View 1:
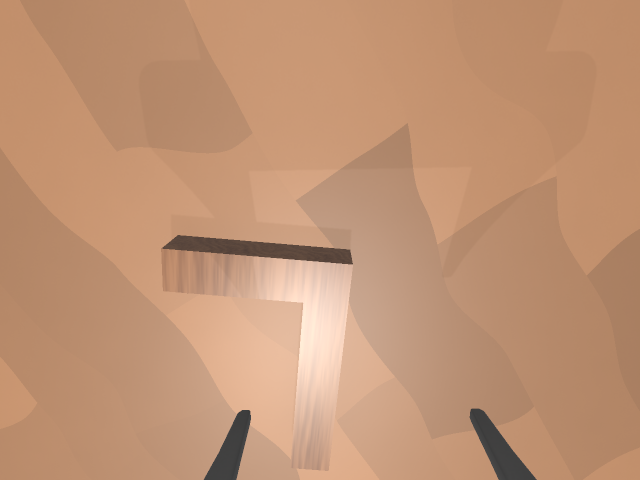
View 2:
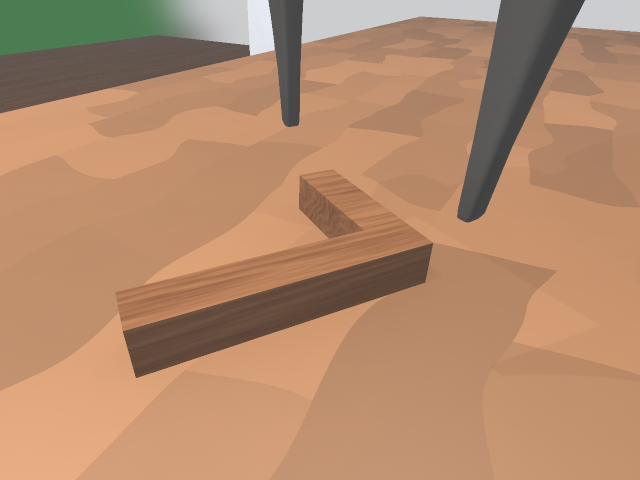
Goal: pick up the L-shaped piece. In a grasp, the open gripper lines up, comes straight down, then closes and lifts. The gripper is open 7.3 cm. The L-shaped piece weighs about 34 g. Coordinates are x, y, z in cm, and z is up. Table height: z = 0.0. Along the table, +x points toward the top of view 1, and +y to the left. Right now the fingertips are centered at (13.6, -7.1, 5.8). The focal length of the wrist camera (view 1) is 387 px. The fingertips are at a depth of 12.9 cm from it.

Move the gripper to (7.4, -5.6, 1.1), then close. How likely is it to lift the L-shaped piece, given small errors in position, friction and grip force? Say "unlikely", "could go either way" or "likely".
likely

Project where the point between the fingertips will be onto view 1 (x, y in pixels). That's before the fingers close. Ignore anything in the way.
(318, 448)

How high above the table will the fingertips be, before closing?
1.1 cm

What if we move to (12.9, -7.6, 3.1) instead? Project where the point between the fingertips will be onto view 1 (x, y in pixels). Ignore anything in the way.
(366, 380)

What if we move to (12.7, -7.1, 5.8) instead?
(358, 435)
